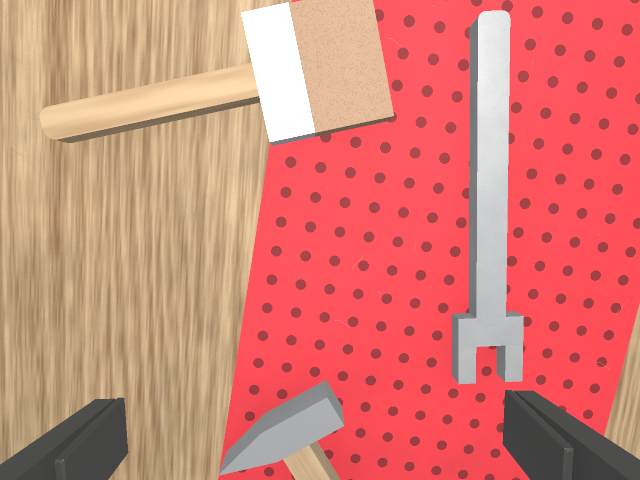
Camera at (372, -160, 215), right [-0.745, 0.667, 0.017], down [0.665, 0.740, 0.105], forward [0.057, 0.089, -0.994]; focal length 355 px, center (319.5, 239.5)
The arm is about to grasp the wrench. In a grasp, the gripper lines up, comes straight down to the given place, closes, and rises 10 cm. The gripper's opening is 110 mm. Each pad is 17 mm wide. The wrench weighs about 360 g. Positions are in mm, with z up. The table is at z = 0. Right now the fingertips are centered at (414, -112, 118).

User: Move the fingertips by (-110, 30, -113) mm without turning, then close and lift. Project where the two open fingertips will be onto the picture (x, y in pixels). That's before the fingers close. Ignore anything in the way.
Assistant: (394, 224) and (576, 221)

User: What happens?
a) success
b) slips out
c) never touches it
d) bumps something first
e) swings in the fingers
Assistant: a

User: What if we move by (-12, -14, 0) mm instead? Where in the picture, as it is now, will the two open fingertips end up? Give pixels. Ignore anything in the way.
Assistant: (122, 362) and (505, 355)

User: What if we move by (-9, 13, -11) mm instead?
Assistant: (194, 414) and (531, 407)
